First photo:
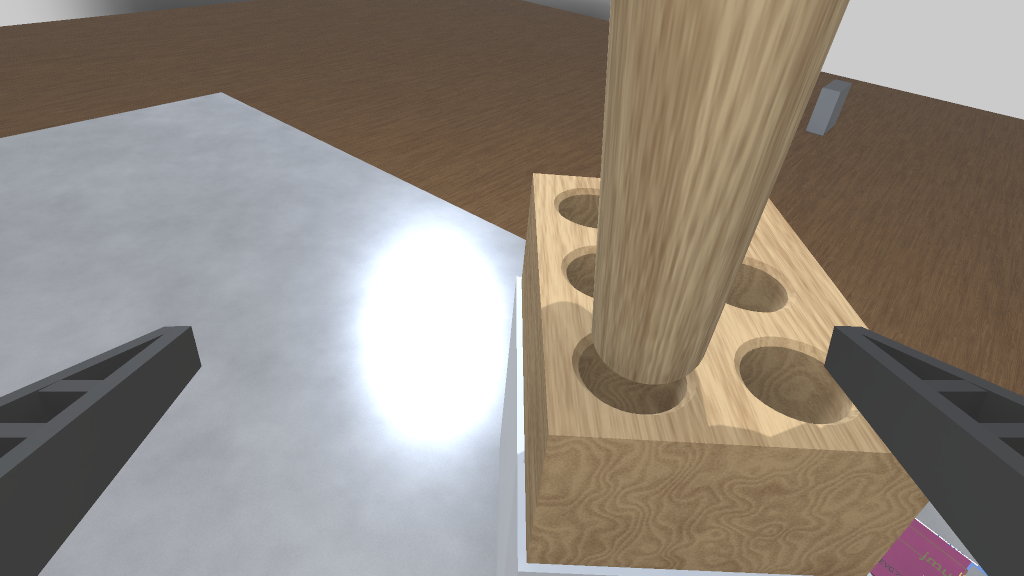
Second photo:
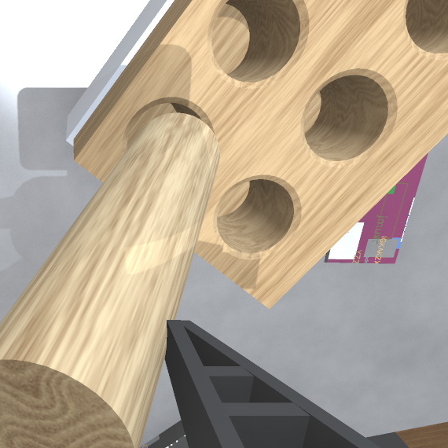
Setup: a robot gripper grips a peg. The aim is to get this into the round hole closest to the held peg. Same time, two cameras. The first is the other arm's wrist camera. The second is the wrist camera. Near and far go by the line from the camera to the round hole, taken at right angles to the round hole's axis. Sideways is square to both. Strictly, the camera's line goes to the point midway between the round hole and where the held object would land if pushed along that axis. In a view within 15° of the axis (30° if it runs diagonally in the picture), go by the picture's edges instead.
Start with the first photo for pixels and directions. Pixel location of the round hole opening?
(633, 367)

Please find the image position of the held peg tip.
(648, 332)

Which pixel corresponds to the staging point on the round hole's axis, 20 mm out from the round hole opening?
(650, 307)

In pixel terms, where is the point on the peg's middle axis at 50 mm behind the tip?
(679, 193)

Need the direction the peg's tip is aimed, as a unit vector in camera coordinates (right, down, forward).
[0.08, 0.56, 0.82]

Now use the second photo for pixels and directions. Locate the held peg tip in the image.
(175, 156)

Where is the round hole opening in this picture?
(168, 146)

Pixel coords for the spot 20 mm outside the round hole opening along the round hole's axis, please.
(179, 155)

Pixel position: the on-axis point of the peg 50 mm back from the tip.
(142, 223)

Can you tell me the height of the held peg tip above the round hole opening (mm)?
13.1 mm

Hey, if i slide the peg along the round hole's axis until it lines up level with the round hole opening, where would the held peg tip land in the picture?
(168, 150)

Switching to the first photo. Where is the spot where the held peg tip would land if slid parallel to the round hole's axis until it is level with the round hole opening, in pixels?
(638, 370)

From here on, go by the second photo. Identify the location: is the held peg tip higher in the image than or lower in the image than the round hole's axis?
lower

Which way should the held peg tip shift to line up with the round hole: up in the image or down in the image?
up

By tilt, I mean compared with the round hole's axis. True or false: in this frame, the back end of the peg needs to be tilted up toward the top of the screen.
True

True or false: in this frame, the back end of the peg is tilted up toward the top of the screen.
False
